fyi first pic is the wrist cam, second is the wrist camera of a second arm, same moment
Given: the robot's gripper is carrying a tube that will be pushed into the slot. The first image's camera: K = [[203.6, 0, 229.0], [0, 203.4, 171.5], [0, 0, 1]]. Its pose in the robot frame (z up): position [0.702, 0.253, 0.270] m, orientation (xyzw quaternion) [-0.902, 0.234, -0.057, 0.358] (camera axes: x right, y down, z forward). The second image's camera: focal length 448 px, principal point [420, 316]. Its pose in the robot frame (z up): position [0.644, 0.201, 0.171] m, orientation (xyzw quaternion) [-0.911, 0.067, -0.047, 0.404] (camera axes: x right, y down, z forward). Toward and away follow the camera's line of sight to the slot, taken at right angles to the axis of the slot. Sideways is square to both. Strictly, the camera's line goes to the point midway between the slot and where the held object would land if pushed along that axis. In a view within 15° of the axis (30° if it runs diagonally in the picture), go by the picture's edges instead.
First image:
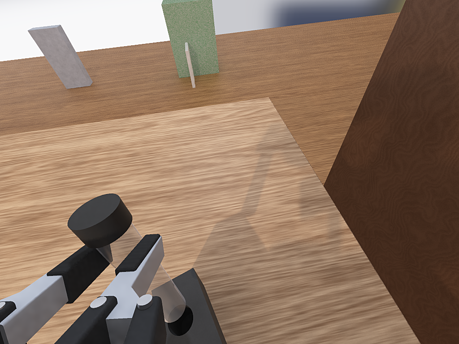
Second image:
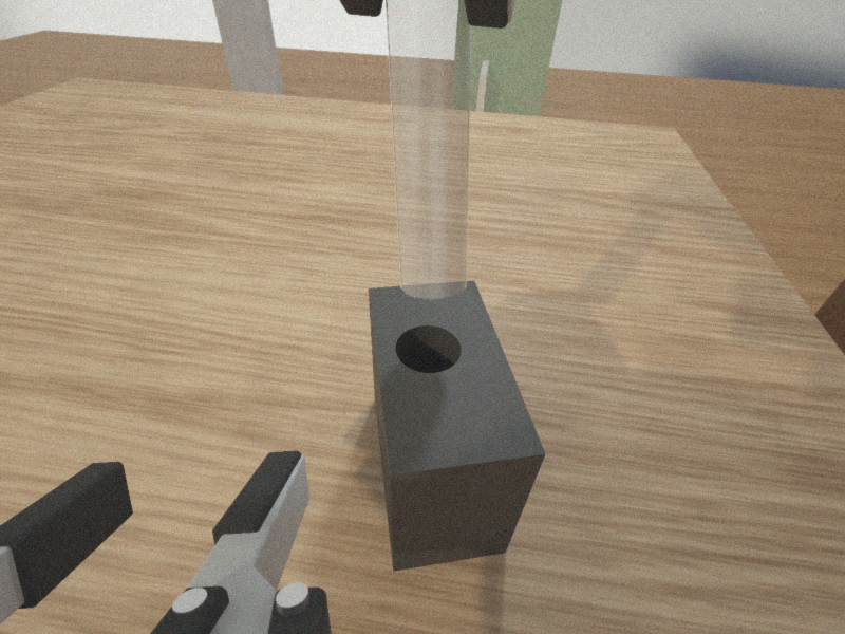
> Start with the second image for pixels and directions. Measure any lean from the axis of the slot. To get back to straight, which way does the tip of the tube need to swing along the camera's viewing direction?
Away from the camera

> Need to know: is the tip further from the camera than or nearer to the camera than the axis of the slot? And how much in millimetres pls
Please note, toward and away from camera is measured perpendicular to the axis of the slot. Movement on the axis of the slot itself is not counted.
4.9 mm further

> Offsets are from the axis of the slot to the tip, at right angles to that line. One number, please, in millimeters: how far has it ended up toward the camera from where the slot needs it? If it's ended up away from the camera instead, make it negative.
-4.9 mm

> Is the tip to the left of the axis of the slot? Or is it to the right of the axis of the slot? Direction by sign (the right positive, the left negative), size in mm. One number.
0.4

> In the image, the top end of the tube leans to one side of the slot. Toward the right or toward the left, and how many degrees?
Toward the left, 4°

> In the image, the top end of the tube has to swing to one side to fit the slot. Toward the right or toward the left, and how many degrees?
Toward the right, 4°
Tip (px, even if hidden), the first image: [173, 308]
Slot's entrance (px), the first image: [180, 319]
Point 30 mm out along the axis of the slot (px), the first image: [170, 313]
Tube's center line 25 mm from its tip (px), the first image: [161, 292]
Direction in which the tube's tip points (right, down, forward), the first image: [0.20, 0.81, 0.56]
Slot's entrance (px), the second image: [428, 348]
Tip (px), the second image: [433, 287]
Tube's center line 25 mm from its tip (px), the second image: [432, 204]
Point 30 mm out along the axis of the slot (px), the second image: [433, 272]
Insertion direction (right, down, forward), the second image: [-0.03, 0.74, 0.67]
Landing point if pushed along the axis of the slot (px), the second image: [430, 337]
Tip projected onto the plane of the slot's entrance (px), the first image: [180, 312]

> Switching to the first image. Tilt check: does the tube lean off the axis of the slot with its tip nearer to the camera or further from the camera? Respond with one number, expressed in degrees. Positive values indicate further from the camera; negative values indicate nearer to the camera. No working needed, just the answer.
-13

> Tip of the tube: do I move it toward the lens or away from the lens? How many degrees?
Away from the lens, 13°

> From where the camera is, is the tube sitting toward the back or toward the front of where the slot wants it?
back
